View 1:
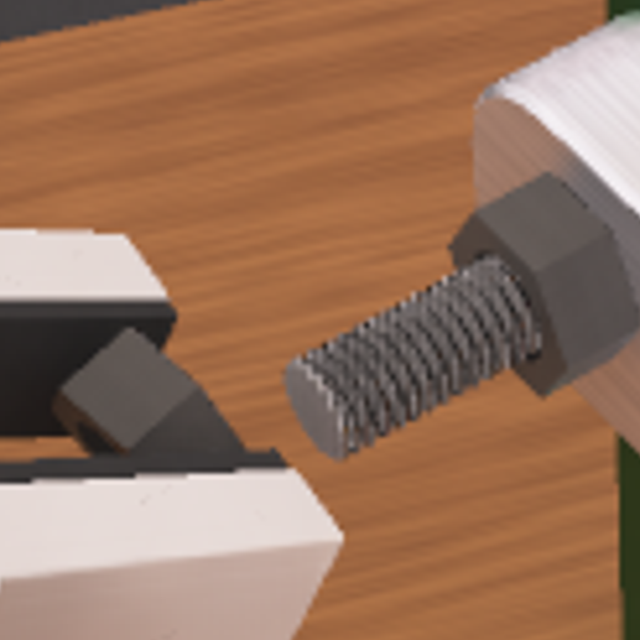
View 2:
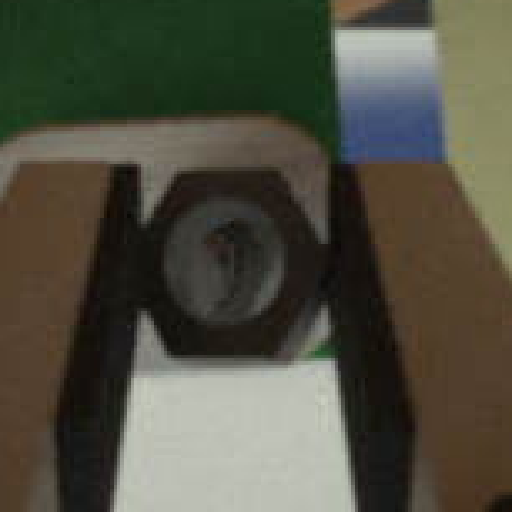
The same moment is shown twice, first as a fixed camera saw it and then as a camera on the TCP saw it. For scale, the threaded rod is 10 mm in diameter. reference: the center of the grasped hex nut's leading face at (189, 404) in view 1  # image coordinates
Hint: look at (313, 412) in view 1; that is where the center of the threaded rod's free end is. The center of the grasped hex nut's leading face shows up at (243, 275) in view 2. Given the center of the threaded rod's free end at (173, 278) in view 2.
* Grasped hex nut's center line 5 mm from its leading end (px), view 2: (232, 266)
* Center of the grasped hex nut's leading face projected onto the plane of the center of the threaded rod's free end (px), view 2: (249, 271)
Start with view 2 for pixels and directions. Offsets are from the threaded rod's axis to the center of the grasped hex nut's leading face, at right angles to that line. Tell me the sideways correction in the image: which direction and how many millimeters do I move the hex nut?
Left, 8 mm
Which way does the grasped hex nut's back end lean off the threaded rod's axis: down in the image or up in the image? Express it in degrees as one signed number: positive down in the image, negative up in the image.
-12
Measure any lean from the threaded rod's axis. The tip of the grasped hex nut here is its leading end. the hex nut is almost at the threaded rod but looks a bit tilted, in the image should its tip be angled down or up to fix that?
its tip should be angled up.
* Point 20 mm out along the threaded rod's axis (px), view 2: (140, 293)
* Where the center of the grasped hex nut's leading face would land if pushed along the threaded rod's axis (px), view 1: (264, 363)
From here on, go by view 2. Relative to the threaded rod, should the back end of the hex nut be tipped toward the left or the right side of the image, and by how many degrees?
Toward the right side, 7 degrees
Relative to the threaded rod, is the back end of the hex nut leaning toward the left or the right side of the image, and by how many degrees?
Toward the left side, 7 degrees
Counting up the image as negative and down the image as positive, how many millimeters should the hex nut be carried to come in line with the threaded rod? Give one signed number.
+1 mm
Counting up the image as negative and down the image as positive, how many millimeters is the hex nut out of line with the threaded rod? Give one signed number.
-1 mm
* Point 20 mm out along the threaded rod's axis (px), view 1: (118, 519)
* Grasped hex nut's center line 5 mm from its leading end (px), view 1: (147, 441)
